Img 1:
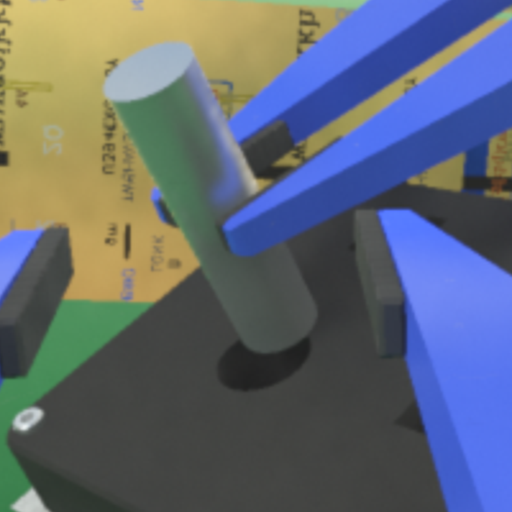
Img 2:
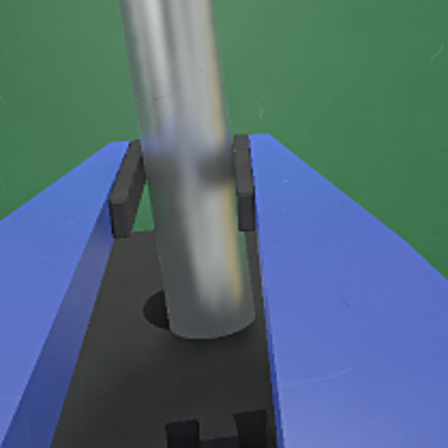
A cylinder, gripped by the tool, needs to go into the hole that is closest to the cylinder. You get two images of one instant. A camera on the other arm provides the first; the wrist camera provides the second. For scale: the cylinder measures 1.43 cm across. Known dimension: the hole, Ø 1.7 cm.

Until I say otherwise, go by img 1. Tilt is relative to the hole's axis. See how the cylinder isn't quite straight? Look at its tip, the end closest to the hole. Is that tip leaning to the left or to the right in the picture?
Right

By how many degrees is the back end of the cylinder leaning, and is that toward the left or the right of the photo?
5°, toward the left.

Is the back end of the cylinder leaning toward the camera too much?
Yes

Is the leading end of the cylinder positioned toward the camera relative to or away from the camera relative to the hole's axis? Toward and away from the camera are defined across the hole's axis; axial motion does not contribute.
away

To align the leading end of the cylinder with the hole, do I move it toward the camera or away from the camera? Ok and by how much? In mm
toward, 6.7 mm
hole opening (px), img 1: (263, 357)
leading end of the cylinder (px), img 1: (278, 322)
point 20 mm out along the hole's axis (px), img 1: (224, 263)
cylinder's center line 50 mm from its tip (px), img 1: (158, 90)
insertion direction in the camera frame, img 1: [0.30, 0.79, 0.54]
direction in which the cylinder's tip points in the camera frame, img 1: [0.35, 0.69, 0.63]
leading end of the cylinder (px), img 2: (212, 319)
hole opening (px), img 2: (191, 305)
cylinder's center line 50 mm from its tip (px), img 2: (168, 12)
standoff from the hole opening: 1.2 mm
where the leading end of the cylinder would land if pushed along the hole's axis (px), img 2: (213, 325)
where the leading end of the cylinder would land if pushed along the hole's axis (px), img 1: (280, 327)
